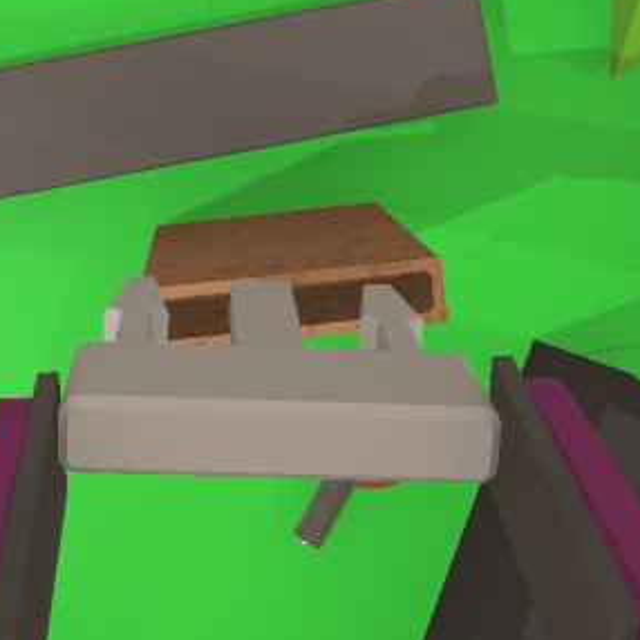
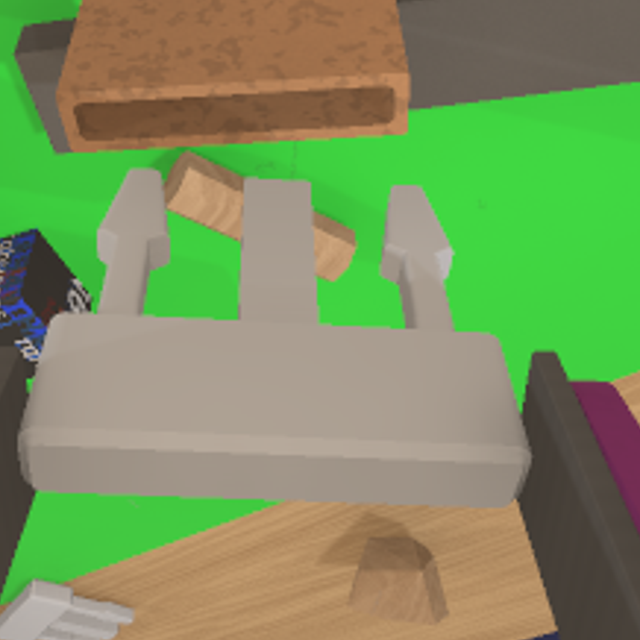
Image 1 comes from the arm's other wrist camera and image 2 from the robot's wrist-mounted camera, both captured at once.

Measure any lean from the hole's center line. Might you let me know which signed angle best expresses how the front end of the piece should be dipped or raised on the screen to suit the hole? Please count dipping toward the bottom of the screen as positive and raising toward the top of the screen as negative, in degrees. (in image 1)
+7.5°

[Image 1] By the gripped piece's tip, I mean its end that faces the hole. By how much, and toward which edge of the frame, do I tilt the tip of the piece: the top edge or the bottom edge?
7.5° toward the bottom edge

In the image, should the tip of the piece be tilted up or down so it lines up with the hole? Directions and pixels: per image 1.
down

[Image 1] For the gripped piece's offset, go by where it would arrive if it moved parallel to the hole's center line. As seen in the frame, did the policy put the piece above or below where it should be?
Above

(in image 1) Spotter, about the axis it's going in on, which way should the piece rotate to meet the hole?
Counterclockwise

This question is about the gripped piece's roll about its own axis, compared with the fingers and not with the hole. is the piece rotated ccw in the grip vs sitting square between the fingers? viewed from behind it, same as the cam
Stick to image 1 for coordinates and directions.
no

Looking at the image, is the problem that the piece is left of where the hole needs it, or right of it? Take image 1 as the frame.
It's left of it.

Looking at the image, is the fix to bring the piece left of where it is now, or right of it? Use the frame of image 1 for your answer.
The fix is to bring it right.
